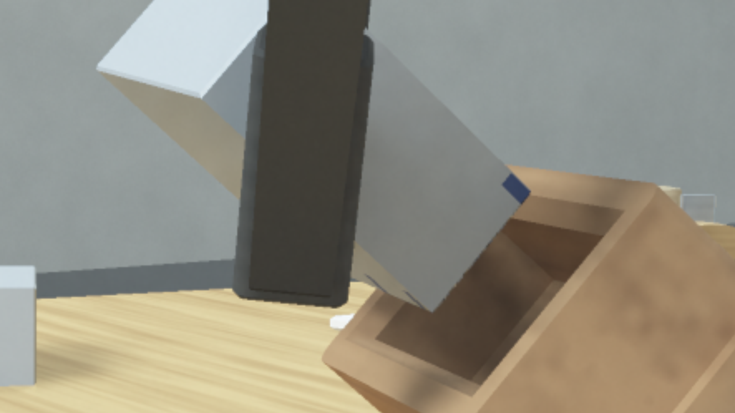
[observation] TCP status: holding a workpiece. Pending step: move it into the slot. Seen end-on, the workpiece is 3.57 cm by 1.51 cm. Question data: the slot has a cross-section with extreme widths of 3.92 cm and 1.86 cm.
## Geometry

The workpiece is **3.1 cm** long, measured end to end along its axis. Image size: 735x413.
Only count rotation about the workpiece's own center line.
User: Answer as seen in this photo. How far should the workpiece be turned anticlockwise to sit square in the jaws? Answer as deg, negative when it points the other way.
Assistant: -25
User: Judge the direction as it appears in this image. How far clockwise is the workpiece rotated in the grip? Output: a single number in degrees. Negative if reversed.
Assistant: -25
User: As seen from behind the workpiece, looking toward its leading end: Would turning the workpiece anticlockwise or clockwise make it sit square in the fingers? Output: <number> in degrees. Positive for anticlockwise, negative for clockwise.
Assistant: -25
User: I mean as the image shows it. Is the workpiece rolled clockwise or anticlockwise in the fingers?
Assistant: anticlockwise
